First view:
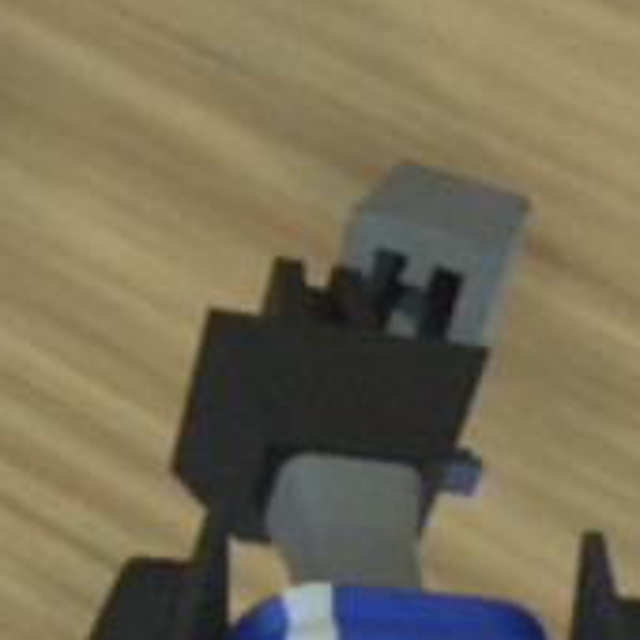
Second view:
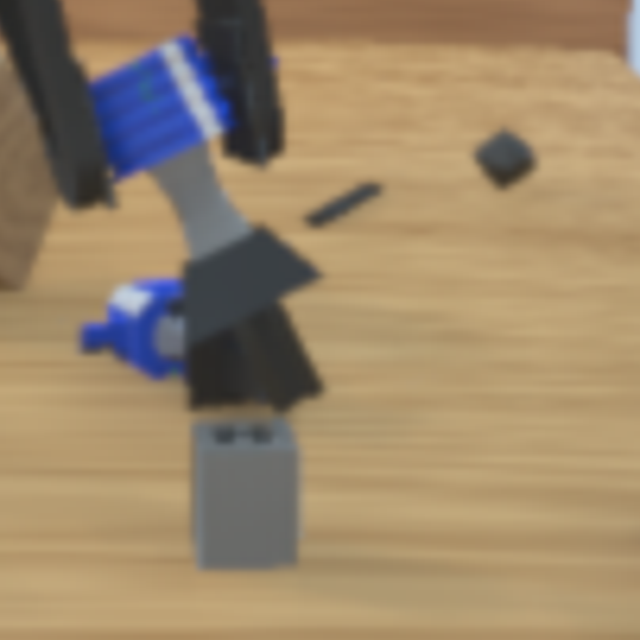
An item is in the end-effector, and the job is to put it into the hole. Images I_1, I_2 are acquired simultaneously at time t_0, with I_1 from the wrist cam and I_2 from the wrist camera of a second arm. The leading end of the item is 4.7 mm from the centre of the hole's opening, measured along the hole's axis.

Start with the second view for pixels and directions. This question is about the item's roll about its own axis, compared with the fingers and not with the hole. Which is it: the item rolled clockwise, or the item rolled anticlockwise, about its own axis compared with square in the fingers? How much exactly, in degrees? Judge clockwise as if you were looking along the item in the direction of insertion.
14 degrees clockwise

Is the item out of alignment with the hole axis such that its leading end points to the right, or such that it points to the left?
Right

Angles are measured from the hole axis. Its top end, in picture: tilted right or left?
left

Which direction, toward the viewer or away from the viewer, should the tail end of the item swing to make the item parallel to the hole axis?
Toward

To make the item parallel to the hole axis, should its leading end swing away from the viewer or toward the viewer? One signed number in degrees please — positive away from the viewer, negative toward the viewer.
5

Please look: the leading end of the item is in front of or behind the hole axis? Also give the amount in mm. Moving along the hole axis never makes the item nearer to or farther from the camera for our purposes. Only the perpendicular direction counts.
2 mm behind

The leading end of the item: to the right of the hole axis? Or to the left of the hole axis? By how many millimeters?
8 mm right

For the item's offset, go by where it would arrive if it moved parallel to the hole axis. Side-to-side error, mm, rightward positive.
8 mm
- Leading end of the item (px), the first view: [307, 297]
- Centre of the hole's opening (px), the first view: [408, 301]
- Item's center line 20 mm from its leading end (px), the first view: [333, 448]
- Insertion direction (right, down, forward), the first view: [0.31, -0.29, 0.90]
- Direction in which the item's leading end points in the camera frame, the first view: [-0.09, -0.52, 0.85]
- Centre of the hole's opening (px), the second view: [243, 434]
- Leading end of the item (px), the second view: [300, 400]
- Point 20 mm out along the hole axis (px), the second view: [243, 301]
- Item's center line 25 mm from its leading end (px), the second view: [223, 248]
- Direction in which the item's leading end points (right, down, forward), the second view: [0.44, 0.83, 0.34]
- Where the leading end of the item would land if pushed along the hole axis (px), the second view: [299, 431]
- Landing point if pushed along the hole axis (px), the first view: [322, 280]

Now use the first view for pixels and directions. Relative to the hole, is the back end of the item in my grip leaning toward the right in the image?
Yes

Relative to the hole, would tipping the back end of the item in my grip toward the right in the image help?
No
